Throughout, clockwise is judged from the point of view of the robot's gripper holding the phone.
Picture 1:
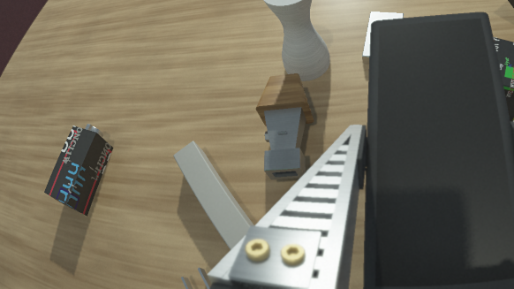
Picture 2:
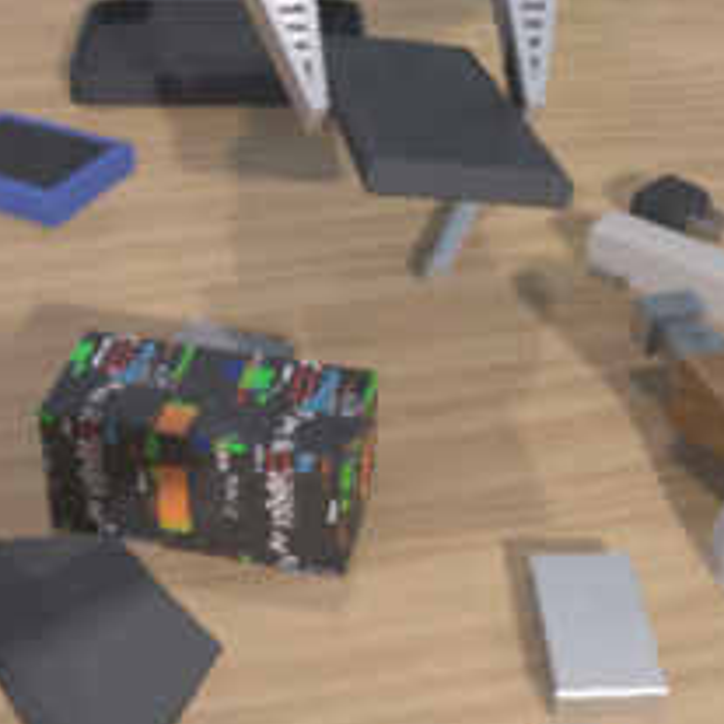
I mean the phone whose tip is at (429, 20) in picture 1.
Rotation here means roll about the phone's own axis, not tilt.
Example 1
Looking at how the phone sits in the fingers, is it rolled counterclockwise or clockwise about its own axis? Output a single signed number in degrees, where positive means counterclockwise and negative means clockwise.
7

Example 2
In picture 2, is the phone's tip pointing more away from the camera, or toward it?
Toward

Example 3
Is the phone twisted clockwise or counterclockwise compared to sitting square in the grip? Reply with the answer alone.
Counterclockwise
